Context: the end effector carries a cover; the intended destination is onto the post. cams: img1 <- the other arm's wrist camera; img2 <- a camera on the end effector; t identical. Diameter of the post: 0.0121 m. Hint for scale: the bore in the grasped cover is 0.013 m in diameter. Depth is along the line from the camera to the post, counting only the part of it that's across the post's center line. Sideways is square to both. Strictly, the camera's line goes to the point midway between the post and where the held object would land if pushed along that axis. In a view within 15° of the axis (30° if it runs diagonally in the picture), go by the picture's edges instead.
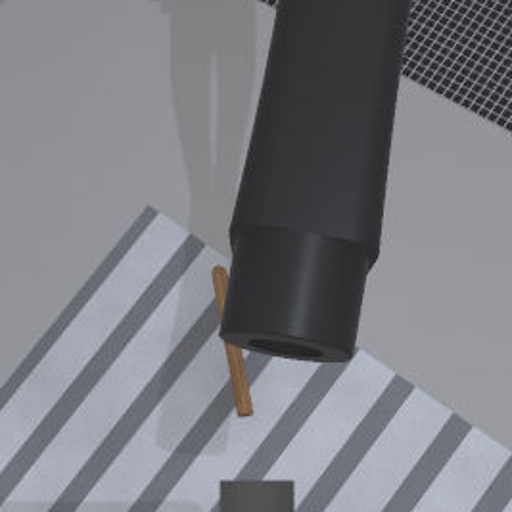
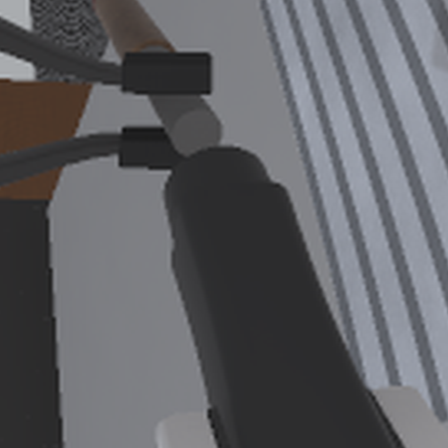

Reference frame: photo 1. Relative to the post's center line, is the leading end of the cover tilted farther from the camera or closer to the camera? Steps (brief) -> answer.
If it were straight, the cover would be seen about 101° from end-on
It's seen about 99° from end-on
Its tail end leans 101 - 99 = 2° closer to the camera, so its leading end points farther from the camera
Final answer: farther
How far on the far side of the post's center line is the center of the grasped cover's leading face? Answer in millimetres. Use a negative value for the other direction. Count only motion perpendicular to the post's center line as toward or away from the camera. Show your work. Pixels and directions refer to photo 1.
Photo 1: leading end at (285, 348), post at (256, 480)
Photo 2: leading end at (216, 189), post at (197, 134)
Let g be the gap along the axis, d the offset away from photo 1's camera, and s the offset to the right in photo 1
s ≈ 4.7 mm
In photo 1 it looks 21.6 mm out along the axis: 1.0 g + 0.02 d = 21.6
In photo 2 it looks -2.9 mm across the axis (right is positive): 0.84 d - 0.55 s = -2.9
Solving: g = 21.6 mm, d = -0.4 mm
Final answer: -0.4
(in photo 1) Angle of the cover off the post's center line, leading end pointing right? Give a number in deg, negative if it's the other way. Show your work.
Leading end at (285, 348)
50 mm back along its center line: (335, 56)
If it were straight, that would be at (284, 61)
The difference has a component of 50.2 px right
At about 5.91 px/mm, that's 50.2 / 5.91 = 8.5 mm
Its tail end leans asin(8.5 / 50) = 10° that way, so its leading end points left
Final answer: -10
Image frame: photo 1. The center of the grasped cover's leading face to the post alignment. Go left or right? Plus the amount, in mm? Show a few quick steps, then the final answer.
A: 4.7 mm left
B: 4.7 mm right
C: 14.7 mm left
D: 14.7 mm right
Leading end at (285, 348), post at (256, 480)
Gap along the axis ≈ 21.6 mm
Pushed straight on, it lands at (285, 481)
Its miss has a component of 28.8 px right
Scale that way ≈ 6.19 px/mm
Offset = 28.8 / 6.19 = 4.7 mm
Final answer: A
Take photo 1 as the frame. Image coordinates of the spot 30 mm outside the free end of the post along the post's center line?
(256, 299)
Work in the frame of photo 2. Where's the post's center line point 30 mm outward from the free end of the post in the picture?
(230, 184)
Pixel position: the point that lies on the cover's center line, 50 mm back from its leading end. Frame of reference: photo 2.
(267, 350)
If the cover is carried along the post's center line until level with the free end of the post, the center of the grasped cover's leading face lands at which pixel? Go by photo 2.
(194, 152)
